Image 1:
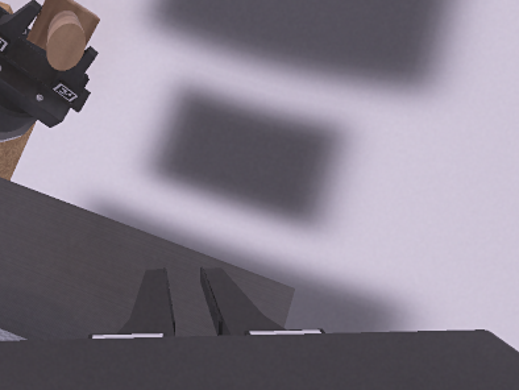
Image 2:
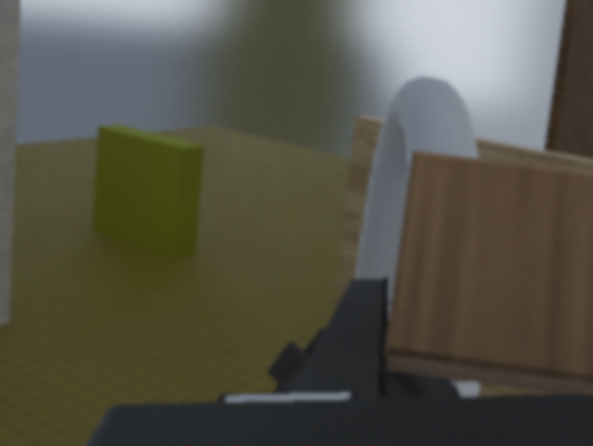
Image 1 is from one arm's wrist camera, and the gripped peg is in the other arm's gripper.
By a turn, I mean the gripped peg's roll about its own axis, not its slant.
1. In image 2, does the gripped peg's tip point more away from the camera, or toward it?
away
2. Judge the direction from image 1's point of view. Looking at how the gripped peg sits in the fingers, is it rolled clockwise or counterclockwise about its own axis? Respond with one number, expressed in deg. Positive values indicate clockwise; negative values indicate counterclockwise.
-9
